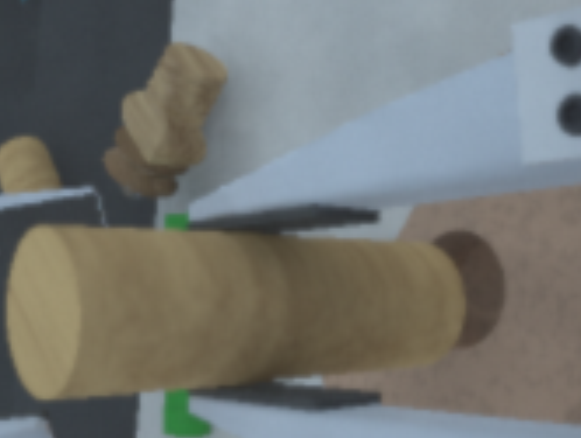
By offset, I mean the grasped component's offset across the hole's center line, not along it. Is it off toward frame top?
No
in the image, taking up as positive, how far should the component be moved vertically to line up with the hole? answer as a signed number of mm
+3.3 mm
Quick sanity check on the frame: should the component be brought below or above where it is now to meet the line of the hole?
Above
